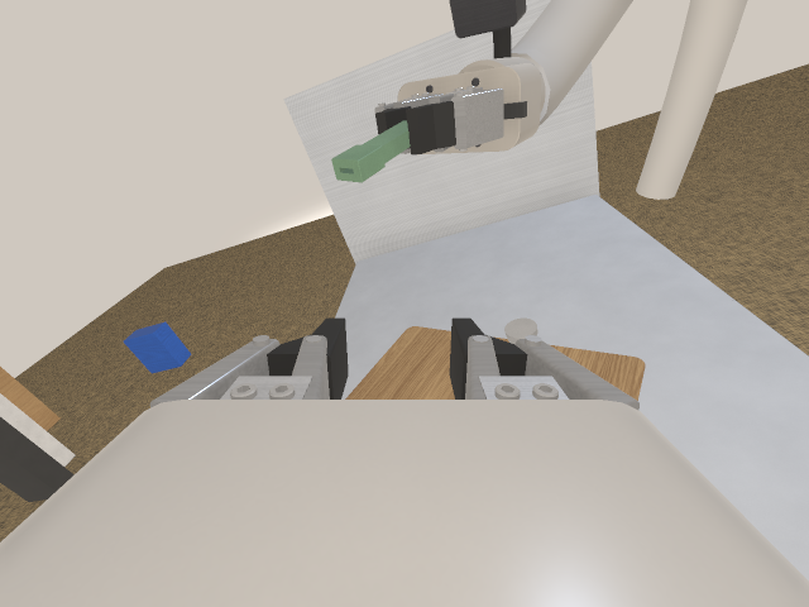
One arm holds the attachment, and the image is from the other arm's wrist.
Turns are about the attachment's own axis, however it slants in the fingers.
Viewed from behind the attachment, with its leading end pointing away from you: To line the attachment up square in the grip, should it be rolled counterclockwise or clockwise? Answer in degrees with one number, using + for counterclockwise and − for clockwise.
-5.3
